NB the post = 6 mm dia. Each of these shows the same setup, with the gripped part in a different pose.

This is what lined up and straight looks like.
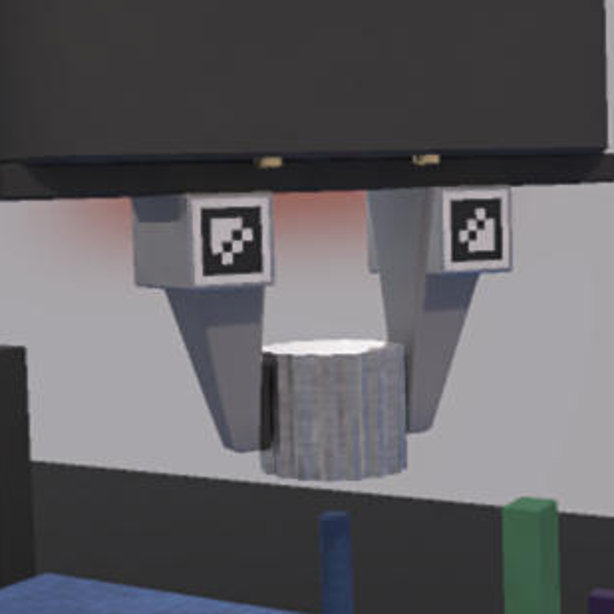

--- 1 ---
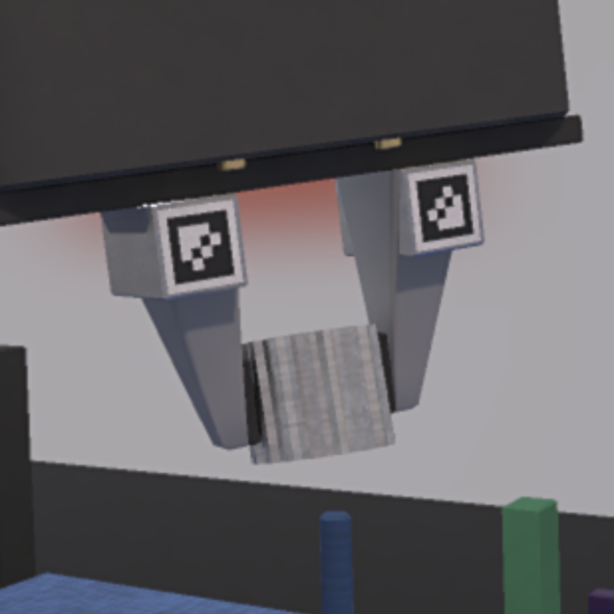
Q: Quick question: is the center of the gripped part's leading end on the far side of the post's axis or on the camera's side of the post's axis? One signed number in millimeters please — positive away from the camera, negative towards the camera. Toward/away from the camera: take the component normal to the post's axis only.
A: +3.2
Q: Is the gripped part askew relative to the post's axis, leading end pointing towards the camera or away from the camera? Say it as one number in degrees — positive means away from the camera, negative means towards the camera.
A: -7

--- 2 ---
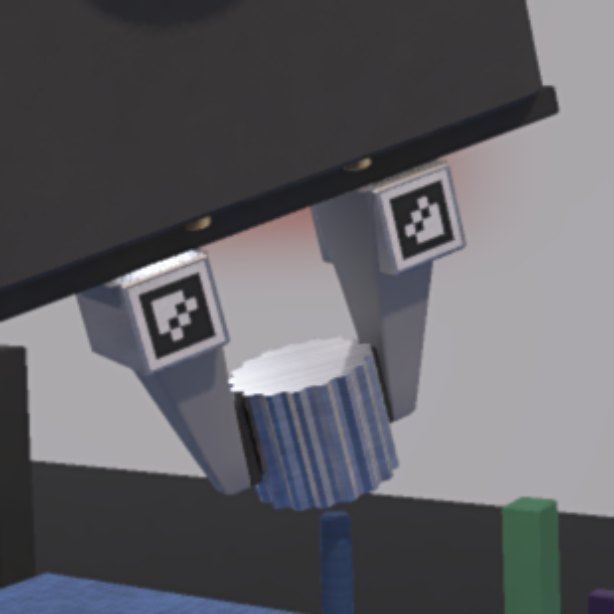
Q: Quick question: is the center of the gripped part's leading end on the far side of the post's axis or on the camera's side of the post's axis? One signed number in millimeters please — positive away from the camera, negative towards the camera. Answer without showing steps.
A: +1.5
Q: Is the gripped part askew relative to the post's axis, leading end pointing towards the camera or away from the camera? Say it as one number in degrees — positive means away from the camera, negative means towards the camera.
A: +13

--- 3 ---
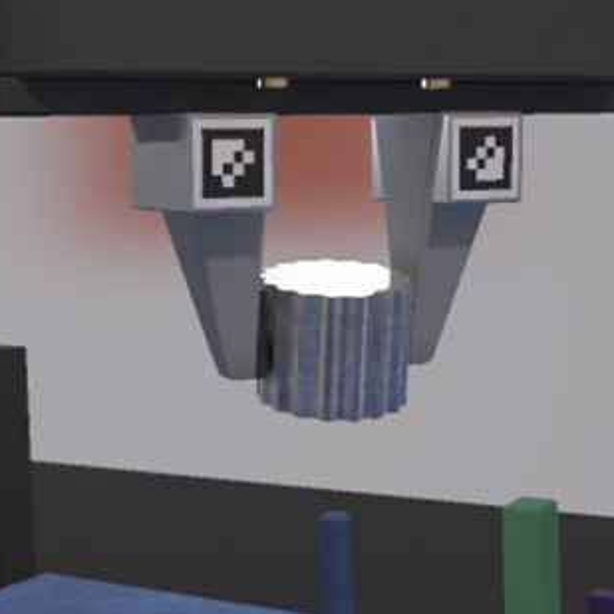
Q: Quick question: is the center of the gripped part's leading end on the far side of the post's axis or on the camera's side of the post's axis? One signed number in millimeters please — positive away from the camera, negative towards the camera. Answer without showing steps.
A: -3.7
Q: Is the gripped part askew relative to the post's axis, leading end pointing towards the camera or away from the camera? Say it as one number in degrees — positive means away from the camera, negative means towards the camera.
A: +11
